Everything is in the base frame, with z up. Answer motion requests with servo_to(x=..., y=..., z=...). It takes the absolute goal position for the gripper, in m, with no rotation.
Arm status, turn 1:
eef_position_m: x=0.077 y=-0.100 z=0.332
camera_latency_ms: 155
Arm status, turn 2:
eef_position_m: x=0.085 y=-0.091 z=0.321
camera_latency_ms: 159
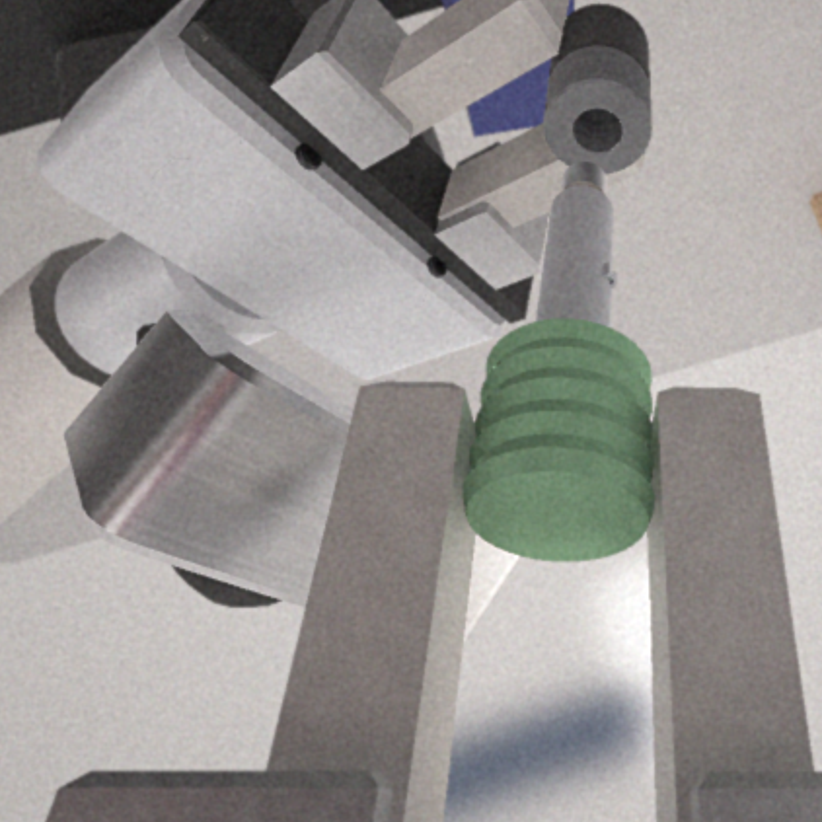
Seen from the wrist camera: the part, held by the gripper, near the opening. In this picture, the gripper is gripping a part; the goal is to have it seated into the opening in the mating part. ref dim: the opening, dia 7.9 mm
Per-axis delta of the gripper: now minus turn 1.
x=0.008 y=0.009 z=-0.011
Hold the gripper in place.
servo_to(x=0.085, y=-0.091, z=0.321)
